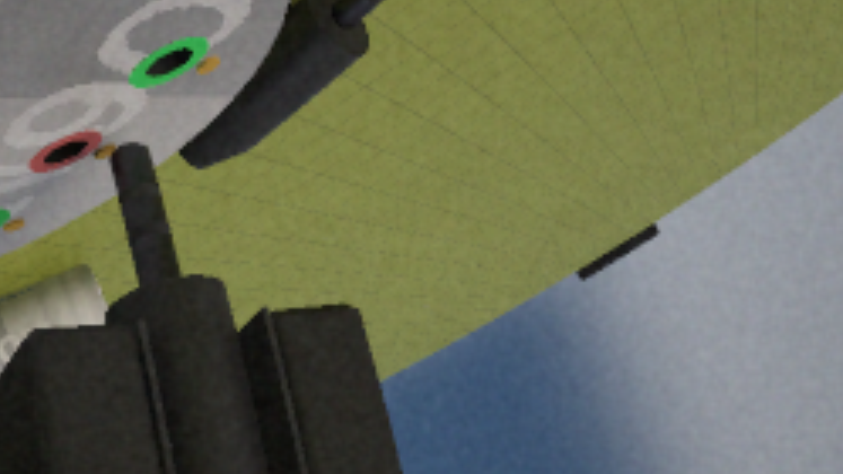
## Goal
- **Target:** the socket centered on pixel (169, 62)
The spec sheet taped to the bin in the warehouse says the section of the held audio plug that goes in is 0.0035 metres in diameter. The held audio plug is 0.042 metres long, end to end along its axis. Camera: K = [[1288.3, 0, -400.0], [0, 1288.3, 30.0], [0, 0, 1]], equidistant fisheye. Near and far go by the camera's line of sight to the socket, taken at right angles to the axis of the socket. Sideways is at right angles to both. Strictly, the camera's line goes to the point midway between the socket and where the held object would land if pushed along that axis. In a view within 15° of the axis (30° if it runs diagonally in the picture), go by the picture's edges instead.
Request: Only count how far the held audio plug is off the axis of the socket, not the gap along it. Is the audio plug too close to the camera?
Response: No.
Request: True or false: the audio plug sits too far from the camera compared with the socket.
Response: True
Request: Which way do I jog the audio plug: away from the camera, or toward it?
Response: toward
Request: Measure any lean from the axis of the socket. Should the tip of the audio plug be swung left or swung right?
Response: It should be swung left.
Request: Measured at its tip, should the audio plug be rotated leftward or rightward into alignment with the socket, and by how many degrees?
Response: Leftward, 8°
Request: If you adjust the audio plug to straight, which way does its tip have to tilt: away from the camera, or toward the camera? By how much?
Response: Toward the camera, 11 degrees
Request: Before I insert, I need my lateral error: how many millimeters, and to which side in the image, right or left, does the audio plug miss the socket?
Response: 5.9 mm, left
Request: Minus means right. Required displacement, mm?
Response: -5.9 mm
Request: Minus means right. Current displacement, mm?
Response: 5.9 mm
